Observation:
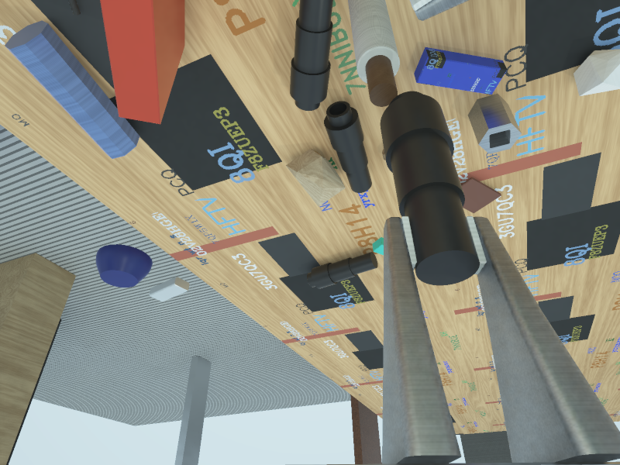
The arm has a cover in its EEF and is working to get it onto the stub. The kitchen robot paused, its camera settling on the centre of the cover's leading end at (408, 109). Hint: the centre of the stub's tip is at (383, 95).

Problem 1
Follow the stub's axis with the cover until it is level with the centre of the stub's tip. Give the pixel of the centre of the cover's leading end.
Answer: (407, 106)

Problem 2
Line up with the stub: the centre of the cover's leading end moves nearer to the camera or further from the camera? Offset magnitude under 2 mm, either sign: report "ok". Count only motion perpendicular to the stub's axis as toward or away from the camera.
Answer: nearer

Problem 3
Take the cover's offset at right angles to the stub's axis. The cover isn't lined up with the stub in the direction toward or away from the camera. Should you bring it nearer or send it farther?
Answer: Nearer

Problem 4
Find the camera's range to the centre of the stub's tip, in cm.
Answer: 17.8 cm

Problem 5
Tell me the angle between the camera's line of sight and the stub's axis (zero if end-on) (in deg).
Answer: 37°

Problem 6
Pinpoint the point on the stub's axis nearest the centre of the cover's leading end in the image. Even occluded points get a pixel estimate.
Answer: (384, 98)

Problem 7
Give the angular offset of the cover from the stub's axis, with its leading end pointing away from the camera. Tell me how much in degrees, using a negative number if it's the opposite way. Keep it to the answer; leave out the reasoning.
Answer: 3

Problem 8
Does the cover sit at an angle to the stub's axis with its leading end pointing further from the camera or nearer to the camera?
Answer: further

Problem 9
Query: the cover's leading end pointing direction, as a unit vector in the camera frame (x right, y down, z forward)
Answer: [0.01, -0.77, 0.63]
